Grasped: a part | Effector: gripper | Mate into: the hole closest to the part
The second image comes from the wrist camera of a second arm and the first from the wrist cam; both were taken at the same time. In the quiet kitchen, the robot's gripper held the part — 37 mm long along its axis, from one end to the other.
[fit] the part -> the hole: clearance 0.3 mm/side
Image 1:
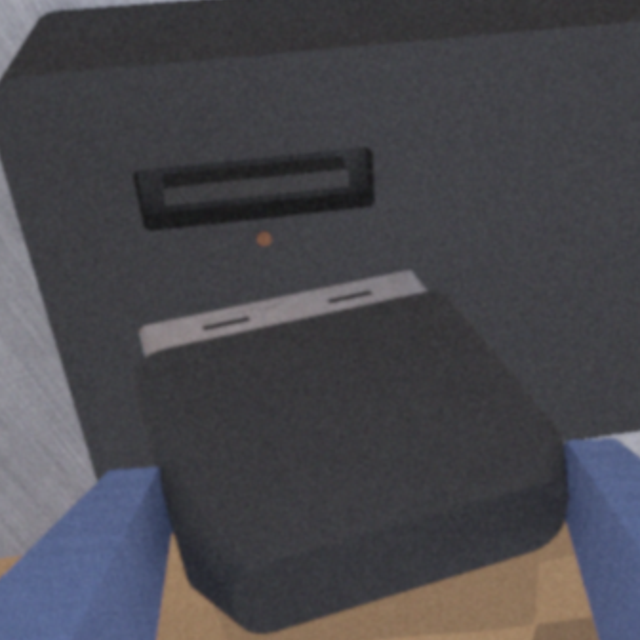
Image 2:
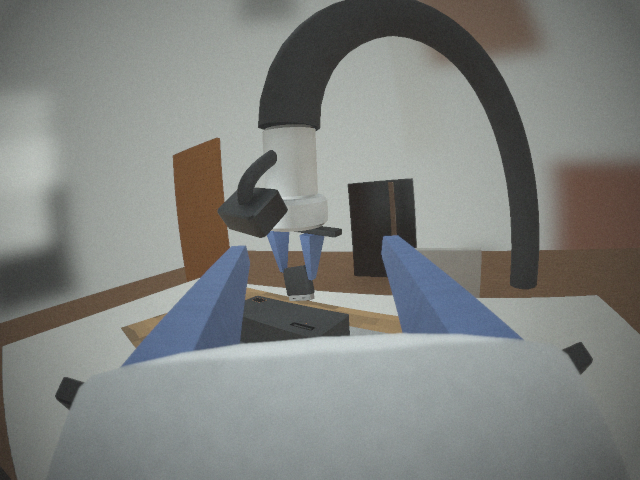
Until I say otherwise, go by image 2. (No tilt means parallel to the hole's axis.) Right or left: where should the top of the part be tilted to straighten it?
right
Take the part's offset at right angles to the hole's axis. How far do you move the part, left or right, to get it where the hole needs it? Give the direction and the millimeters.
3 mm left
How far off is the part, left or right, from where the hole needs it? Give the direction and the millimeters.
3 mm right
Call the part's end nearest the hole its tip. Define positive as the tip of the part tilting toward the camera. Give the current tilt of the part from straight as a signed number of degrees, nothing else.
11
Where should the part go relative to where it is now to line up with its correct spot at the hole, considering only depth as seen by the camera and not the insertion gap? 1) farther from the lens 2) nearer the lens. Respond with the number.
2
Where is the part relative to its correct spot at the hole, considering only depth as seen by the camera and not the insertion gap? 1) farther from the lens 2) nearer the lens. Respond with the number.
1
